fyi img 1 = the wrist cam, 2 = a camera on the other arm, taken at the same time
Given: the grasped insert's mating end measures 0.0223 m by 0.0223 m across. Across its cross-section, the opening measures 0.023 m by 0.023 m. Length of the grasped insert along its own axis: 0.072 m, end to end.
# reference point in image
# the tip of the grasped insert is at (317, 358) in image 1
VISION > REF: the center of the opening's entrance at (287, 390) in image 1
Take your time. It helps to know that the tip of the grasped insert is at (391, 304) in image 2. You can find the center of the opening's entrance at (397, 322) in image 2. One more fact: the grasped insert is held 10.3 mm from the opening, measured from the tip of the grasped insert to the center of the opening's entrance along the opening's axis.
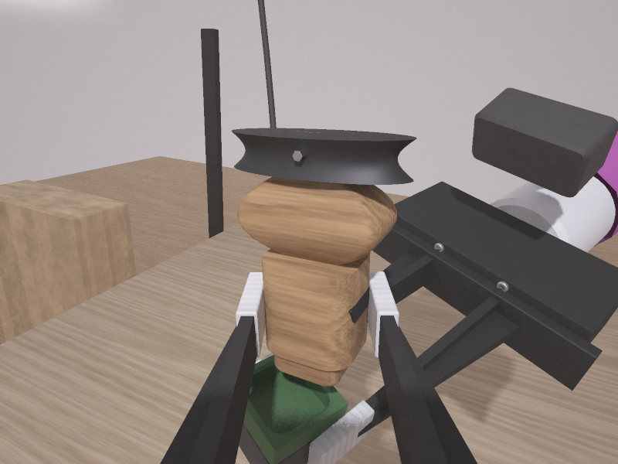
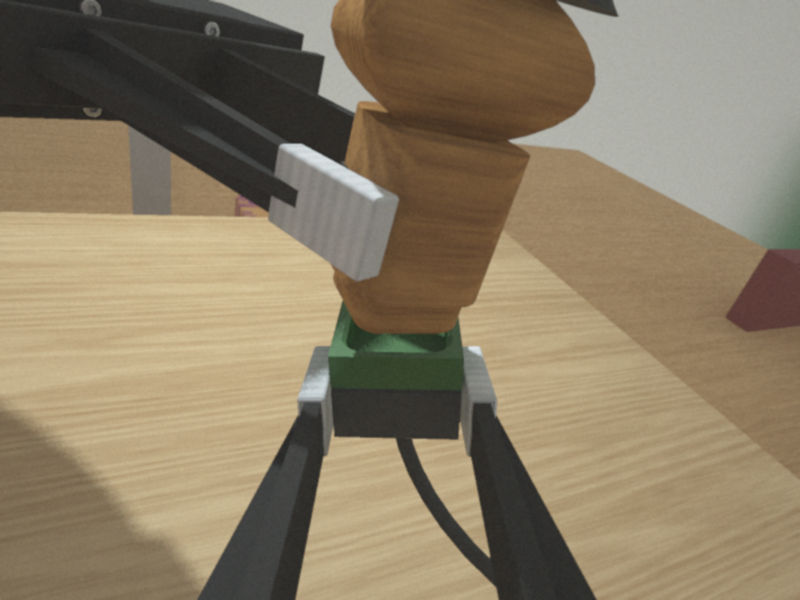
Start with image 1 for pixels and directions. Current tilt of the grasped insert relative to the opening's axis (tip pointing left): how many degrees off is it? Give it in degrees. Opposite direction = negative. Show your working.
Tip at (317, 358)
50 mm back along its center line: (316, 212)
If it were straight, that would be at (348, 229)
The difference has a component of 35.3 px left
At about 3.67 px/mm, that's 35.3 / 3.67 = 9.6 mm
Its back end leans asin(9.6 / 50) = 11° that way, so its tip points right
Answer: -11
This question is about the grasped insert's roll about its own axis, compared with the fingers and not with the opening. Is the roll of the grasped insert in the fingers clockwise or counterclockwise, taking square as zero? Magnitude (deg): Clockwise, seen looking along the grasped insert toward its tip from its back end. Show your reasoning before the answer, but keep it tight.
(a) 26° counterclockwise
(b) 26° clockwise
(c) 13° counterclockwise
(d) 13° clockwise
Across its tip, its midline runs from (288, 349) to (347, 368)
Square in the fingers, that would run from (284, 358) to (349, 358)
So it's rolled about 26° clockwise
Answer: b
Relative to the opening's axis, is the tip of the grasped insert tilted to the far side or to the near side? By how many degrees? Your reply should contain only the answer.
near side, 10°
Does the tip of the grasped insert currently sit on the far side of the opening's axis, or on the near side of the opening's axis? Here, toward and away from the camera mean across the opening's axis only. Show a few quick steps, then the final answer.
Image 1: tip at (317, 358), opening at (287, 390)
Image 2: tip at (391, 304), opening at (397, 322)
Let g be the gap along the axis, d the offset away from image 1's camera, and s the offset to the right in image 1
s ≈ 7.4 mm
In image 1 it looks 11.3 mm out along the axis: 0.6 g + 0.8 d - 0.03 s = 11.3
In image 2 it looks 3.8 mm out along the axis: 0.86 g - 0.39 d - 0.34 s = 3.8
Solving: g = 10.4 mm, d = 6.6 mm
Answer: far side
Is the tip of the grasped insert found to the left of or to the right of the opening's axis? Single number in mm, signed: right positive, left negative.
7.4
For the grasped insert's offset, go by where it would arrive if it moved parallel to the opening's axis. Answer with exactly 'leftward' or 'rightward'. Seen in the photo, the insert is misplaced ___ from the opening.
rightward
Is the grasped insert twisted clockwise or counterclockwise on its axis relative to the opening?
counterclockwise
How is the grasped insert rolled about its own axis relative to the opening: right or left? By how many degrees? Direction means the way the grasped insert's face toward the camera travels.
right, 24°
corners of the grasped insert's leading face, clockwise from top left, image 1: (303, 333), (359, 349), (333, 389), (272, 368)
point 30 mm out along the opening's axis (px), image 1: (300, 324)
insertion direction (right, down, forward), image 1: [-0.15, 0.84, 0.52]
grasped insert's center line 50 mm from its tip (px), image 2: (466, 51)
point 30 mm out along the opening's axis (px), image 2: (397, 199)
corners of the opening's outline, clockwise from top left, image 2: (354, 298), (444, 299), (449, 350), (343, 348)
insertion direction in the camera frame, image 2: [0.00, 0.88, 0.48]
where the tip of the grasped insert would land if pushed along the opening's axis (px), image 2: (392, 345)
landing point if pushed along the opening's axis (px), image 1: (312, 379)
